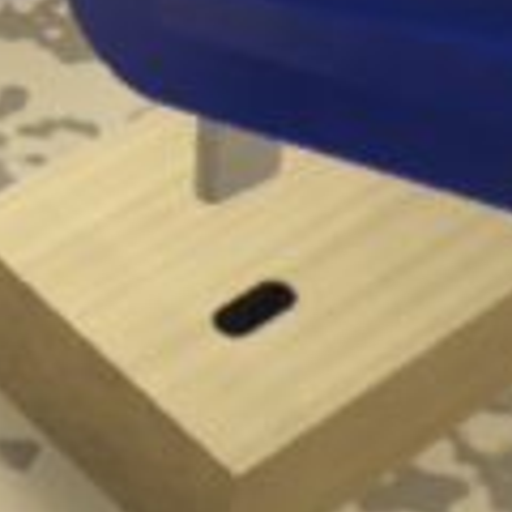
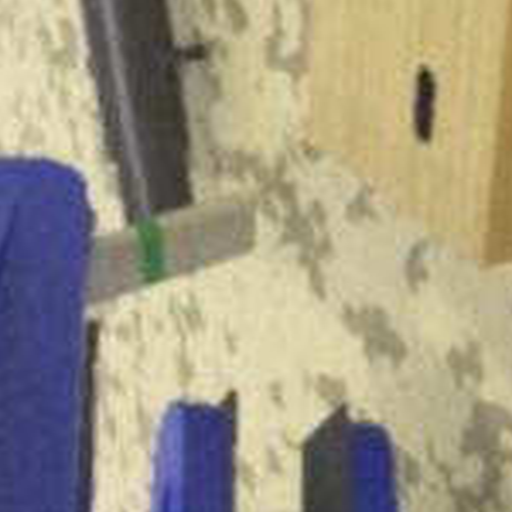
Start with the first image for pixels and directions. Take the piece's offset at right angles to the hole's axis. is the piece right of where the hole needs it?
no
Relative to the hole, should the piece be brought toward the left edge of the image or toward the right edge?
It should be brought toward the right edge.
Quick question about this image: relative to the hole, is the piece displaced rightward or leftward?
It's displaced leftward.
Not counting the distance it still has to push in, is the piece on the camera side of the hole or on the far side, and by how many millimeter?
On the camera side, 6.0 mm.
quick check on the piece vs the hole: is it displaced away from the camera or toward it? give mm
toward the camera, 6.0 mm
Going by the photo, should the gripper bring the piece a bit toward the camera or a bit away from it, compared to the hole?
A bit away from the camera, 6.0 mm.
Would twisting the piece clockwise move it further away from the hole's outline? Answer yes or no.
Yes
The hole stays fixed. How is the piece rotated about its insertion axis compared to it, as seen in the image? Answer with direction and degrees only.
clockwise 9 degrees
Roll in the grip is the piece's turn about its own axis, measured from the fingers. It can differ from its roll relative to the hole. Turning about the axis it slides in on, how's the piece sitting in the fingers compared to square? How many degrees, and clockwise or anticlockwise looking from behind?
9 degrees clockwise
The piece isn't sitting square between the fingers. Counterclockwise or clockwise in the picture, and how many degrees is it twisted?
Clockwise, 9°
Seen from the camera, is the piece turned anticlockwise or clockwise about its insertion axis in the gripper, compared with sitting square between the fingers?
Clockwise
